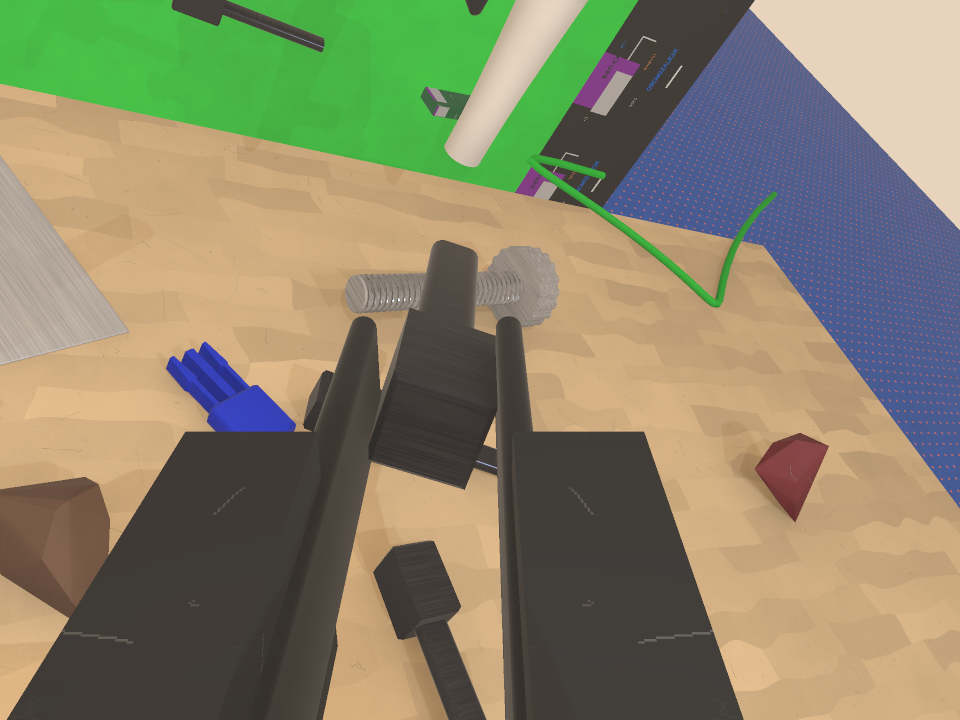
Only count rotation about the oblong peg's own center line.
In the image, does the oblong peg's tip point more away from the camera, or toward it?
Away
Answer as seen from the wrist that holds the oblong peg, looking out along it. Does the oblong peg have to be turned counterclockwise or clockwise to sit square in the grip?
Counterclockwise
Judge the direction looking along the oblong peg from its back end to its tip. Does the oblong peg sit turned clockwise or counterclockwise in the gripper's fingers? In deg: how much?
Clockwise, 19°
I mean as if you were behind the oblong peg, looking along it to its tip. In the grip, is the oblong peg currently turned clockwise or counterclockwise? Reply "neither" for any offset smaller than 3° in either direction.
Clockwise
